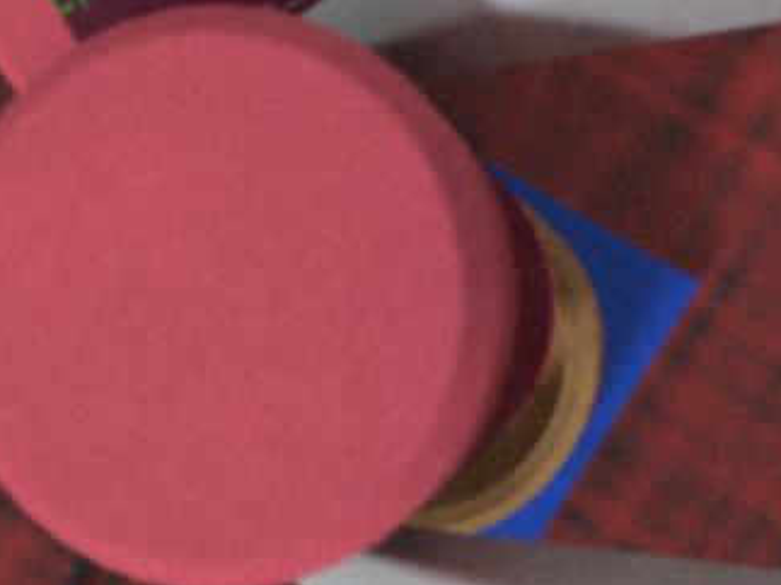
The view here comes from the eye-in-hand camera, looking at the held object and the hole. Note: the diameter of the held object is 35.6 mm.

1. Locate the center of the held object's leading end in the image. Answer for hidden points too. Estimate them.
(386, 310)

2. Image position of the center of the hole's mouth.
(402, 354)

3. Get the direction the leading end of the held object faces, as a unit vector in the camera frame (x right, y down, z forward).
[0.23, -0.06, 0.97]

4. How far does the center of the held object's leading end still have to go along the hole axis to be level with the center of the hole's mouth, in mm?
Can't tell exactly when looking along the axis: about 9 to 26 mm. A side view would settle it.

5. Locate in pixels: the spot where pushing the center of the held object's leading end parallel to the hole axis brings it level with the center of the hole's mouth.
(406, 311)

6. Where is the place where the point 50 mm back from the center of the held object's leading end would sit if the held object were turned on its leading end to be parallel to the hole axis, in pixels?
(260, 304)

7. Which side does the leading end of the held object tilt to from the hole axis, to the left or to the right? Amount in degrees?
Left, 1°

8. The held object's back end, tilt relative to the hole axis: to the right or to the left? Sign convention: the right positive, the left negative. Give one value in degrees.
+1

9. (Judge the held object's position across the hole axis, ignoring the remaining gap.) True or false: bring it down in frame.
True

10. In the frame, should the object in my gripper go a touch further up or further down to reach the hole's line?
down

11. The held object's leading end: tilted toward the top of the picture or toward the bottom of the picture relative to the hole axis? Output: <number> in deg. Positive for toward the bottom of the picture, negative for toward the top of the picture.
0
